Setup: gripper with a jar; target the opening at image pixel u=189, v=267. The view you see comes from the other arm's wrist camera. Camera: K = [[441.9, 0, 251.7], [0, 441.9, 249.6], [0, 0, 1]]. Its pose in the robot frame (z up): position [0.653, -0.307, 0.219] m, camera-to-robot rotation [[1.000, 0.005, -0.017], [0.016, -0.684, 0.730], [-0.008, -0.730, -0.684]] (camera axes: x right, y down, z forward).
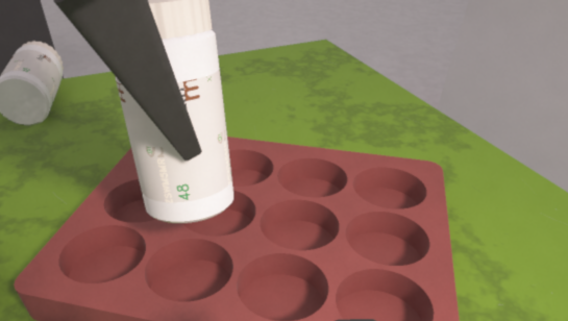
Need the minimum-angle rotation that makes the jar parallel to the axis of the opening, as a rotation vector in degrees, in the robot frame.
[11, 4, 0]

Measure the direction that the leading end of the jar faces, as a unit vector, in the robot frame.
[0.08, -0.19, -0.98]

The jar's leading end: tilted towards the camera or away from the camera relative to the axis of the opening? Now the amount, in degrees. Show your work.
If it were straight, the jar would be seen about 53° from end-on
It's seen about 65° from end-on
Its rear end leans 65 - 53 = 12° away from the camera, so its leading end points towards the camera
Final answer: 12° towards

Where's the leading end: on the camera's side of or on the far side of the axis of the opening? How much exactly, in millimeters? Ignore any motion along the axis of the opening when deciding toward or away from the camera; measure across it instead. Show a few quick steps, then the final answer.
Leading end at x=190, y=203, opening at x=189, y=267
Gap along the axis ≈ 28.6 mm
Pushed straight in, it lands at x=195, y=244
Its miss has a component of 22.1 px away from the camera
Scale that way ≈ 1.25 px/mm
Offset = 22.1 / 1.25 = 17.7 mm
Final answer: 17.7 mm to the far side

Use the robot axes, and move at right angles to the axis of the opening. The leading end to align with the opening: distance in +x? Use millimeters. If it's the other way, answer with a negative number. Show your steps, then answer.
Move right ≈ -5.3 mm, along [0.98, 0.21, 0.00]
Move away from the camera ≈ -17.6 mm, along [-0.21, 0.98, 0.00]
x: -5.3 × 0.98 + -17.6 × -0.21 = -1.5 mm
Final answer: -1.5

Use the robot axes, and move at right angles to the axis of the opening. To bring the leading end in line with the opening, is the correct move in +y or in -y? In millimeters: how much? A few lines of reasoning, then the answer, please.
Move right ≈ -5.3 mm, along [0.98, 0.21, 0.00]
Move away from the camera ≈ -17.6 mm, along [-0.21, 0.98, 0.00]
y: -5.3 × 0.21 + -17.6 × 0.98 = -18.4 mm
Final answer: 18.4 mm -y

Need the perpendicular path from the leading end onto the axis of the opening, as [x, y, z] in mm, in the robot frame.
[-1.5, -18.3, 0.0]

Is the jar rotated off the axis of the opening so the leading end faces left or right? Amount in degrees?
2° right

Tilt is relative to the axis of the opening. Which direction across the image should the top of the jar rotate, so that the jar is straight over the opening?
Right

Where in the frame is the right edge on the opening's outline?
x=232, y=261

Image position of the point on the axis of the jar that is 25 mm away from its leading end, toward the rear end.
x=182, y=157

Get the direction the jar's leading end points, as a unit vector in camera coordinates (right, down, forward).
[0.08, 0.84, 0.53]

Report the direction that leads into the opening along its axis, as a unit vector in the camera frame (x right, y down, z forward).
[0.01, 0.73, 0.68]

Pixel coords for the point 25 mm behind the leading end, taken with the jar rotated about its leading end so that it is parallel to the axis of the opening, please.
x=185, y=162
